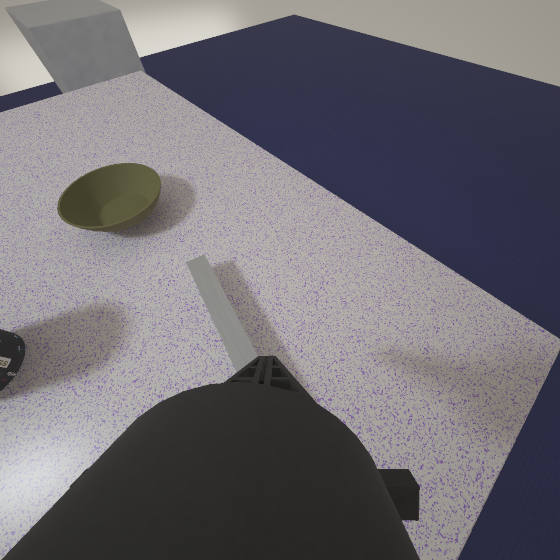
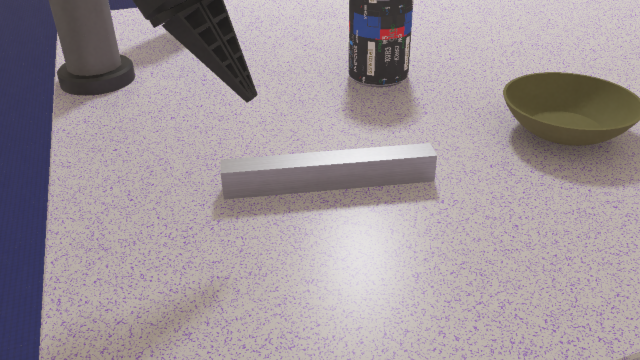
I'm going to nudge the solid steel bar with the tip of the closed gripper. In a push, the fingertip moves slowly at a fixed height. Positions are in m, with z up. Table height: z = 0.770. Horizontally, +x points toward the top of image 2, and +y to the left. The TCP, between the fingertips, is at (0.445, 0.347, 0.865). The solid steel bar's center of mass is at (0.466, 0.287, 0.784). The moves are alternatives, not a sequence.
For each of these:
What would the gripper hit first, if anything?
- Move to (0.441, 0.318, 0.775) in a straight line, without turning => The solid steel bar
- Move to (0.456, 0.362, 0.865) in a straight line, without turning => Nothing
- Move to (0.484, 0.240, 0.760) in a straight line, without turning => The solid steel bar
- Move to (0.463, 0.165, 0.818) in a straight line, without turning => Nothing
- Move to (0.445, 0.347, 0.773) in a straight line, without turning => The solid steel bar
